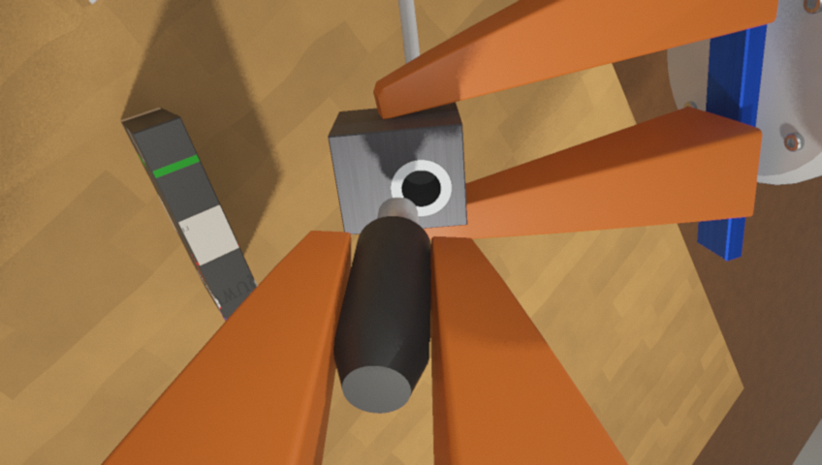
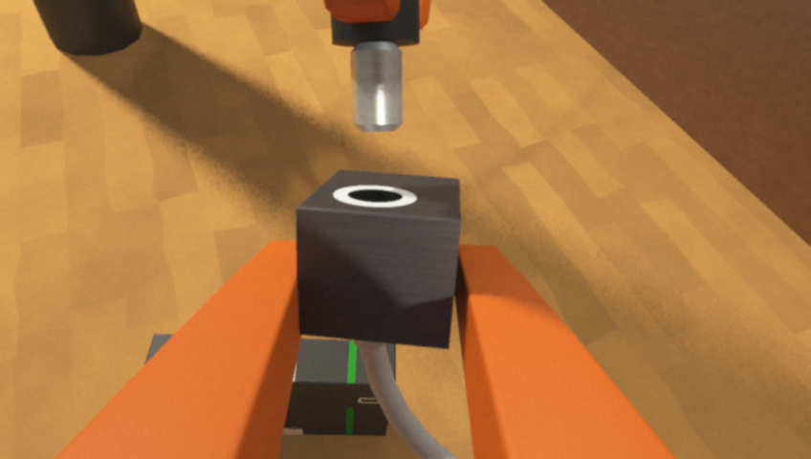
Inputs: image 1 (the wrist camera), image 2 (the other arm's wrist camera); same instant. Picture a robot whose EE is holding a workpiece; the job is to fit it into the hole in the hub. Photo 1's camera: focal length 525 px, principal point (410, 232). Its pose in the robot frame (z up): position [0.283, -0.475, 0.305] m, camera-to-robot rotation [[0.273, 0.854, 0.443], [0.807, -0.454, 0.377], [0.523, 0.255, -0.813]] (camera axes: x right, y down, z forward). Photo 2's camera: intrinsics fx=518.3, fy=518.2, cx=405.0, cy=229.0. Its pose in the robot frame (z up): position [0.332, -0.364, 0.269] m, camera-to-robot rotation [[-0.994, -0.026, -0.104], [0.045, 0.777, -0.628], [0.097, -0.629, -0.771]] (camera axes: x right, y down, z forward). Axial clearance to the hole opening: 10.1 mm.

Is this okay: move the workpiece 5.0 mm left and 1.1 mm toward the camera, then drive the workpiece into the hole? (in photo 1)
No. That move goes the wrong way. Swing the workpiece's tail end 2° right and 5° toward the camera, pivoting on its tip. Move the workpiece 5.0 mm right and 1.1 mm toward the camera. Then slide it straight in.
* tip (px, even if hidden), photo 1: (398, 211)
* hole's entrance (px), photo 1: (421, 188)
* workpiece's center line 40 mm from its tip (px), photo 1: (382, 344)
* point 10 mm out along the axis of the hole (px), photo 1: (422, 206)
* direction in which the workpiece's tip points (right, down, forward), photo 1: [0.04, -0.53, 0.85]
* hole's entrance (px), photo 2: (375, 195)
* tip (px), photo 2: (378, 130)
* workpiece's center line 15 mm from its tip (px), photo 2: (375, 37)
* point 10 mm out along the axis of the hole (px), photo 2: (377, 135)
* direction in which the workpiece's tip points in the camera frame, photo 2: [0.01, 0.97, 0.25]
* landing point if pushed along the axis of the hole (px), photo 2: (375, 188)
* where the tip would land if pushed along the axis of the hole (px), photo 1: (399, 193)
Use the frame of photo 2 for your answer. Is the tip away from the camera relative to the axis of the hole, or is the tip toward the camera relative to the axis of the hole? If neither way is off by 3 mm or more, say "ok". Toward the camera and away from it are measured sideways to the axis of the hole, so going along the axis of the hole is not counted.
away
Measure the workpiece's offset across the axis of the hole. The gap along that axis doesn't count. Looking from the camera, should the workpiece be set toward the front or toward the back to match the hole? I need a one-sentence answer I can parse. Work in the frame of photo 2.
It should be set toward the front.
